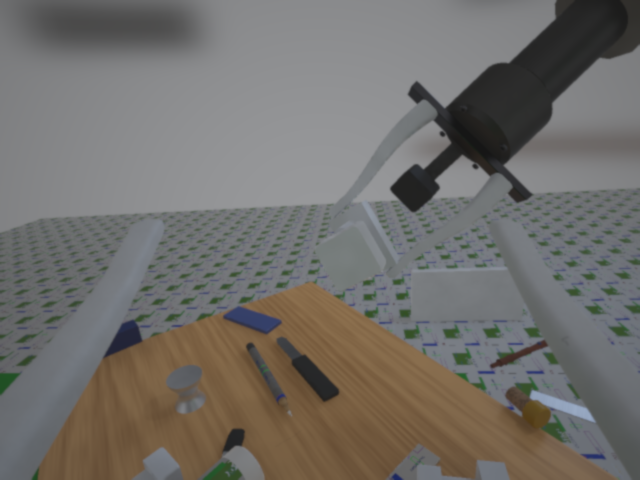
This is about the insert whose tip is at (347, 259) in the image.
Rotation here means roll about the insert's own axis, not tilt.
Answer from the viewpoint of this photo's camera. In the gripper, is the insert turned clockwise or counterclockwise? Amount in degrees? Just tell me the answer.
Clockwise, 14.6°
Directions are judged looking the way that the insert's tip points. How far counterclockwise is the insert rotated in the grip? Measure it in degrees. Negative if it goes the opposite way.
14.6
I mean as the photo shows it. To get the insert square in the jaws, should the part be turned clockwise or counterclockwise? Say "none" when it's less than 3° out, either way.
Counterclockwise
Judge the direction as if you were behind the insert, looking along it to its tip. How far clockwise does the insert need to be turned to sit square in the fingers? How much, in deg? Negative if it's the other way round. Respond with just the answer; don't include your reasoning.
14.6
